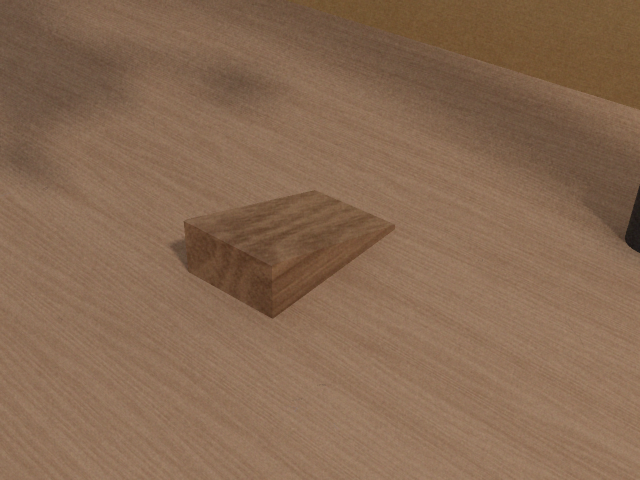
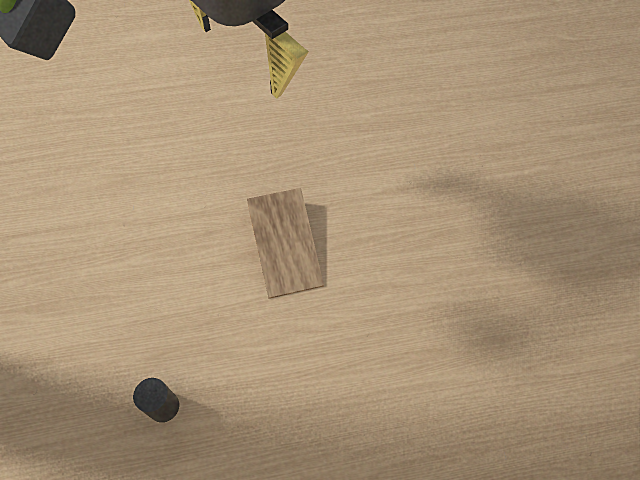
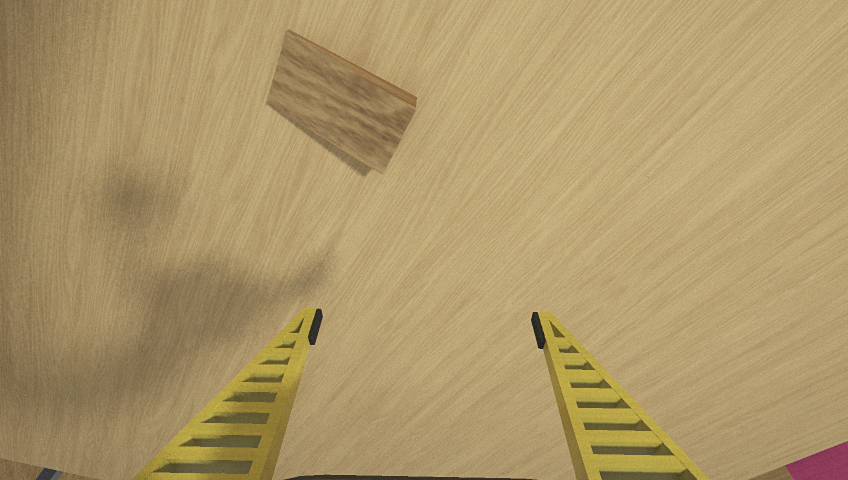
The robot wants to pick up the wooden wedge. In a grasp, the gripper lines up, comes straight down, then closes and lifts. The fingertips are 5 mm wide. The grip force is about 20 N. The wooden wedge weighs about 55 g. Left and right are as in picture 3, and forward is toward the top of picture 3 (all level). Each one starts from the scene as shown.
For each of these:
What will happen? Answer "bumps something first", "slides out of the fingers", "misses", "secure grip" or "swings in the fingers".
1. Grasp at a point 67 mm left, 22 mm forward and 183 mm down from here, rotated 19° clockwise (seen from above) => bumps something first
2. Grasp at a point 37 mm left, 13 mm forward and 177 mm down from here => slides out of the fingers
